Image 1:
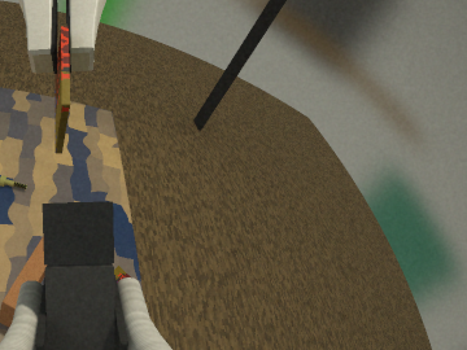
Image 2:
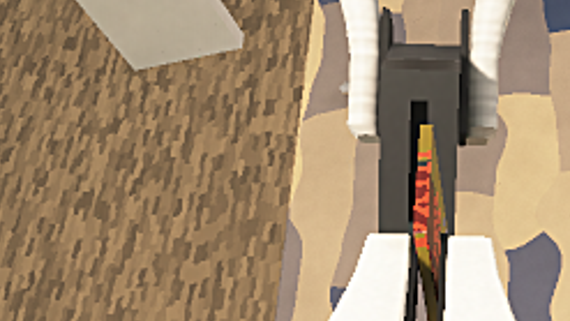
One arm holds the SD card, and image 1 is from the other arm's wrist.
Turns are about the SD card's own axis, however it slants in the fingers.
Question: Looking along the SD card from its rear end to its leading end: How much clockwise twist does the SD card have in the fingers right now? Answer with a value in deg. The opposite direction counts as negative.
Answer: -8
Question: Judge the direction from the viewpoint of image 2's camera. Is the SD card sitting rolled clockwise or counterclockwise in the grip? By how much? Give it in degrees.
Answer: counterclockwise, 8 degrees
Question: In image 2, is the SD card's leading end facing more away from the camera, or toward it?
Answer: away
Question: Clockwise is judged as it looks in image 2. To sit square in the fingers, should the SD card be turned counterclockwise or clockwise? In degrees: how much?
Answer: clockwise, 8 degrees
